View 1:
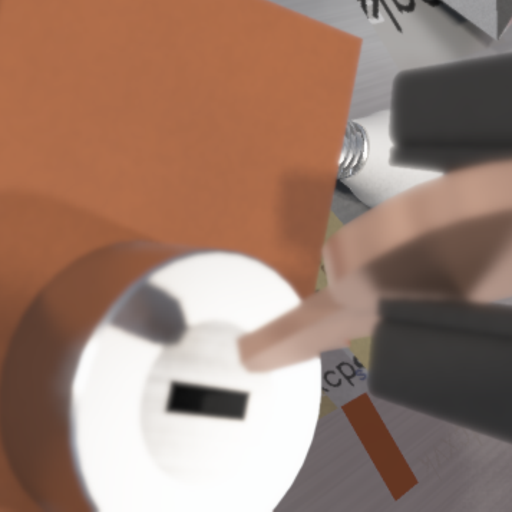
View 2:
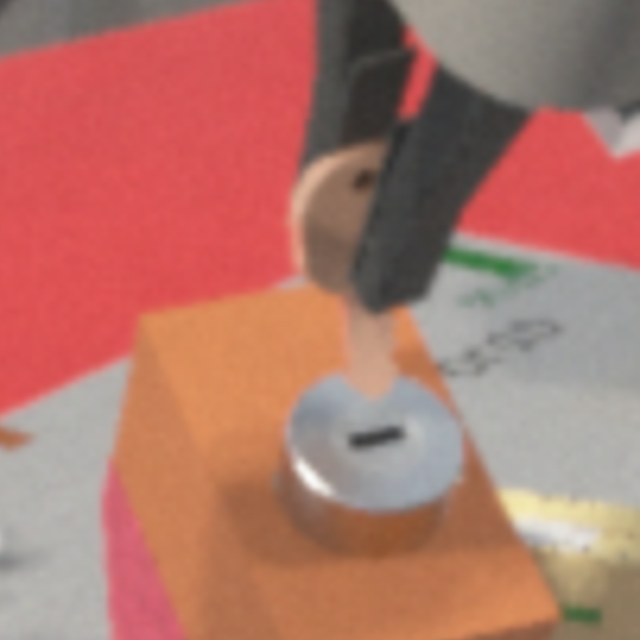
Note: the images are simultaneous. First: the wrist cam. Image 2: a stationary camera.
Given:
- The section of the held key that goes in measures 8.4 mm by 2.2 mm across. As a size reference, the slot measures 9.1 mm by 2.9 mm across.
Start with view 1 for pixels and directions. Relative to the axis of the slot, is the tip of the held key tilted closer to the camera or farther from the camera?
farther
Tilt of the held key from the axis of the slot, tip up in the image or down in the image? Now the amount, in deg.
23° down
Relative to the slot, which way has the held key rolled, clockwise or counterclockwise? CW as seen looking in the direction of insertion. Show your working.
Across its tip, its midline runs from (256, 349) to (260, 374)
Matched to the slot, that would run from (258, 349) to (259, 374)
So it's rolled about 8° counterclockwise
Answer: counterclockwise
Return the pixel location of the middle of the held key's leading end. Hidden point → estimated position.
(258, 361)
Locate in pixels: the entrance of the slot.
(208, 401)
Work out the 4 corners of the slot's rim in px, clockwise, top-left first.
(170, 379), (252, 390), (245, 423), (163, 413)
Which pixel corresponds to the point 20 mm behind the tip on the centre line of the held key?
(407, 282)
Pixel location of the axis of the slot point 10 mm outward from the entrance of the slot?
(282, 419)
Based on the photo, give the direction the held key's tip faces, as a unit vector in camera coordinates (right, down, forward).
[-0.65, 0.43, 0.62]
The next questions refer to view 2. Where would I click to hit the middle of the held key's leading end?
(376, 394)
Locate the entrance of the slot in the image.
(377, 438)
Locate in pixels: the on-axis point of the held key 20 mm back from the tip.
(366, 273)
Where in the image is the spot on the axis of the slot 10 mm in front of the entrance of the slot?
(391, 395)
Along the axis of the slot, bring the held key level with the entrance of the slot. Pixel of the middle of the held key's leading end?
(369, 415)
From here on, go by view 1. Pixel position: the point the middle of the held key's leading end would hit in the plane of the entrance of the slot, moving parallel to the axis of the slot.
(222, 354)
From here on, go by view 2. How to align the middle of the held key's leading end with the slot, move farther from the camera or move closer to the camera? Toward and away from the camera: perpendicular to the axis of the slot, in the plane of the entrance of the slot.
closer
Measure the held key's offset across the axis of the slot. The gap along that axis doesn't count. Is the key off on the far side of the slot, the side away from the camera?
Yes
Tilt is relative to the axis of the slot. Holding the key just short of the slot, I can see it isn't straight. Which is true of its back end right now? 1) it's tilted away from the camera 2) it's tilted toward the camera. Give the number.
1
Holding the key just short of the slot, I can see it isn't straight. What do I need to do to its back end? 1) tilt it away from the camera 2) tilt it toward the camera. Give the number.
2
